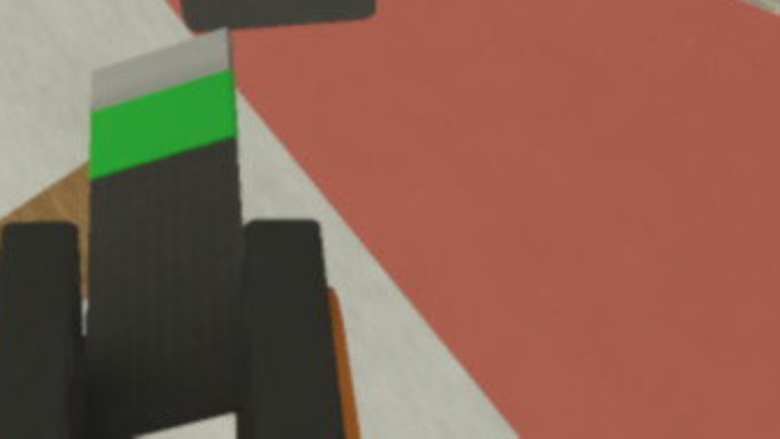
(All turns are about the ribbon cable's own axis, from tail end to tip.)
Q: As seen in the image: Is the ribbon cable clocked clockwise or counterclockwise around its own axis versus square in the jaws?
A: Counterclockwise
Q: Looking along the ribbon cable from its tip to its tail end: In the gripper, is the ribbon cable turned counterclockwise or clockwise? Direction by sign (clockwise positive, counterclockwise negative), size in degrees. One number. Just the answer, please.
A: 25
